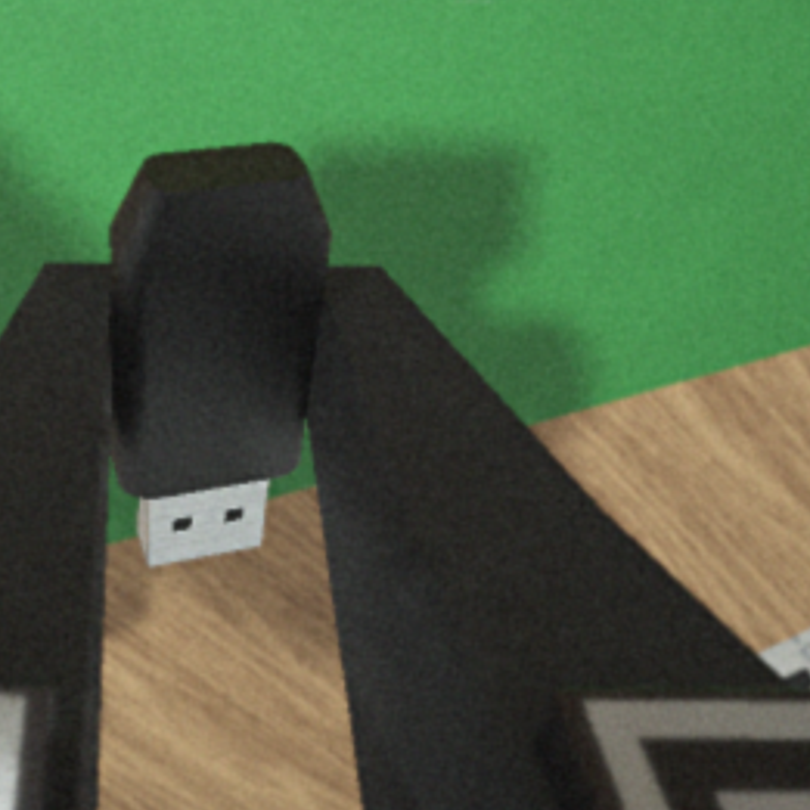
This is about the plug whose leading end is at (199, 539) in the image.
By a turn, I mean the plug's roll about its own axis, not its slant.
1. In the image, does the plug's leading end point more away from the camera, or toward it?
away

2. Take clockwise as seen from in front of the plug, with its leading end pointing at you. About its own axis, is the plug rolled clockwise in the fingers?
yes

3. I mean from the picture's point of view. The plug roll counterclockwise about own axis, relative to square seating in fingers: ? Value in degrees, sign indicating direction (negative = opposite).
13

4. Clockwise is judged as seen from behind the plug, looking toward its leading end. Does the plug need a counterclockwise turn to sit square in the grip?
no

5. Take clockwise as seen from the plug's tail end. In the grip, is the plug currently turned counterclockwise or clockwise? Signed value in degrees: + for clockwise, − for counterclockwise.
-13
